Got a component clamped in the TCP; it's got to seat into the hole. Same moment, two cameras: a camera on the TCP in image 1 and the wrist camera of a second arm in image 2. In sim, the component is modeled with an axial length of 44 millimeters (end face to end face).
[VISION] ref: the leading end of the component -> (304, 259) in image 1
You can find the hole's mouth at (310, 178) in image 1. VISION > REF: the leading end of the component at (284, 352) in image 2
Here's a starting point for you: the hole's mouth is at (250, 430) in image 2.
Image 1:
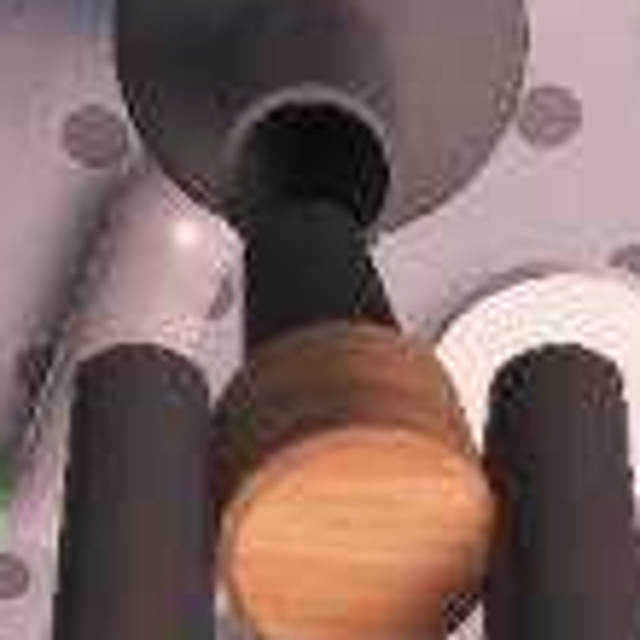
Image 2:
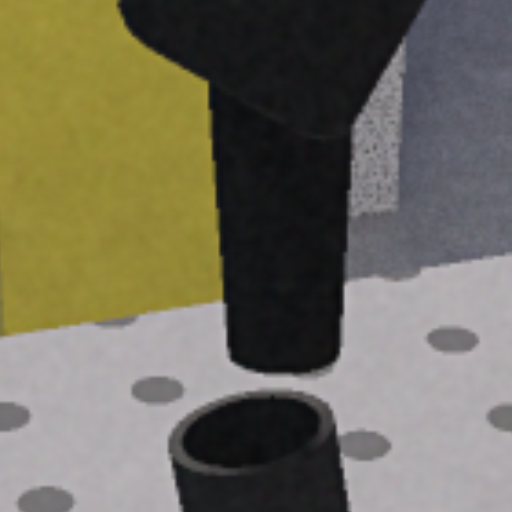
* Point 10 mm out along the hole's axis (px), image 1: (308, 211)
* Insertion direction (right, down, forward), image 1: [0.00, -0.37, 0.93]
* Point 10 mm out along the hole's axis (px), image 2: (232, 333)
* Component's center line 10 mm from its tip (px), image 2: (283, 245)
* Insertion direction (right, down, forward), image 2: [0.17, 0.79, 0.59]
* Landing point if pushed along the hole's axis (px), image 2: (297, 430)
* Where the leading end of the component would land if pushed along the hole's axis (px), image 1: (306, 231)
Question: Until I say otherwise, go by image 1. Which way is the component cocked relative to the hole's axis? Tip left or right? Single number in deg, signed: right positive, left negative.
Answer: -6
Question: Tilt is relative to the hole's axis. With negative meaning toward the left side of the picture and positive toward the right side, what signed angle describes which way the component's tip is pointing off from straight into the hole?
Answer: -6°
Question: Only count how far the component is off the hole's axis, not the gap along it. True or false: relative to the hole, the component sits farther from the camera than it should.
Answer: True
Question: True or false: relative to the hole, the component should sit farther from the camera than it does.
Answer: False
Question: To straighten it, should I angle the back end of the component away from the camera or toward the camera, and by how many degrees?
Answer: Toward the camera, 7 degrees
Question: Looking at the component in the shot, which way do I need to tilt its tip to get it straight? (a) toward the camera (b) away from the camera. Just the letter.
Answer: b
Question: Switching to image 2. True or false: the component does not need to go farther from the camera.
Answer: False
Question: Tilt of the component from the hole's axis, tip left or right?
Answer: Left
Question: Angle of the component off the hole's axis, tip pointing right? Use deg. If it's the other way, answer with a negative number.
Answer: -9
